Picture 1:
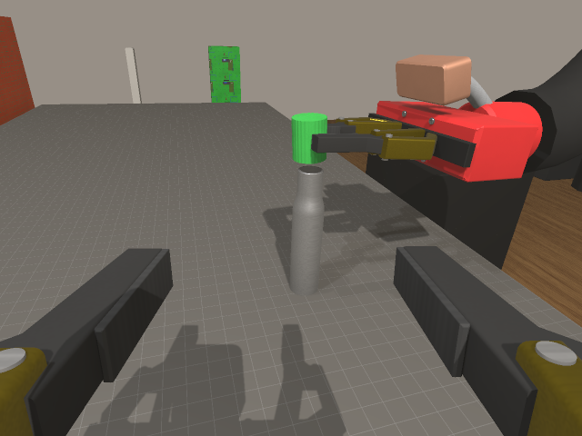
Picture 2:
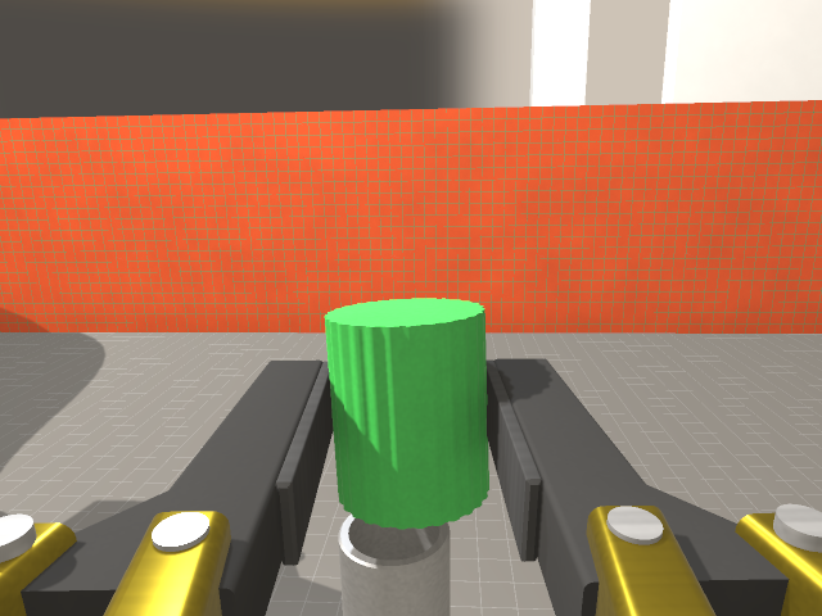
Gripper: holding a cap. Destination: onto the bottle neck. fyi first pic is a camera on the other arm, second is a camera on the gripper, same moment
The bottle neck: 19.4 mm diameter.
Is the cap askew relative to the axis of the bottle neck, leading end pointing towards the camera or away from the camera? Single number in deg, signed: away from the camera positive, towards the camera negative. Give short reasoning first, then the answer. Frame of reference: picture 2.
If it were straight, the cap would be seen about 58° from end-on
It's seen about 63° from end-on
Its rear end leans 63 - 58 = 5° away from the camera, so its leading end points towards the camera
=> -5
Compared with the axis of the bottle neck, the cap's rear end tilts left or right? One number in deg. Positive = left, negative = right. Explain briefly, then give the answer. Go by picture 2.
Leading end at (413, 487)
30 mm back along its center line: (405, 314)
If it were straight, that would be at (410, 316)
The difference has a component of 5.0 px left
At about 6.31 px/mm, that's 5.0 / 6.31 = 0.8 mm
Its rear end leans asin(0.8 / 30) = 2° that way, so its leading end points right
=> 2
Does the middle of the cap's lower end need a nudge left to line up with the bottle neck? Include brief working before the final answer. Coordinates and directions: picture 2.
Leading end at (413, 487), bottle neck at (394, 529)
Gap along the axis ≈ 8.1 mm
Pushed straight on, it lands at (414, 528)
Its miss has a component of 20.4 px right
Scale that way ≈ 5.76 px/mm
Offset = 20.4 / 5.76 = 3.5 mm
=> Yes
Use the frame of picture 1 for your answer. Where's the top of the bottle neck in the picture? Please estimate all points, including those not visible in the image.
(310, 169)
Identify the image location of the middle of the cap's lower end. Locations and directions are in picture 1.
(309, 157)
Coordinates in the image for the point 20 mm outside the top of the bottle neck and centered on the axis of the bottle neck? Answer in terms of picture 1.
(312, 143)
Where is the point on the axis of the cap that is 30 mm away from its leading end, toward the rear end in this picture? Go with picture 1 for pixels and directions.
(309, 117)
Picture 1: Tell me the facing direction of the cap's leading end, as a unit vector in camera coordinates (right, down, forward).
[0.03, 0.87, 0.48]
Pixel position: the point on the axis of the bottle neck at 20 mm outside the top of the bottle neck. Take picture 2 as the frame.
(391, 423)
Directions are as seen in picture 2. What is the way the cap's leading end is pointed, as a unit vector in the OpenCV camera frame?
[0.05, 0.98, 0.18]
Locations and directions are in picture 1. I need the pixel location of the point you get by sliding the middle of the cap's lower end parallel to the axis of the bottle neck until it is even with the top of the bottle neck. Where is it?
(308, 168)
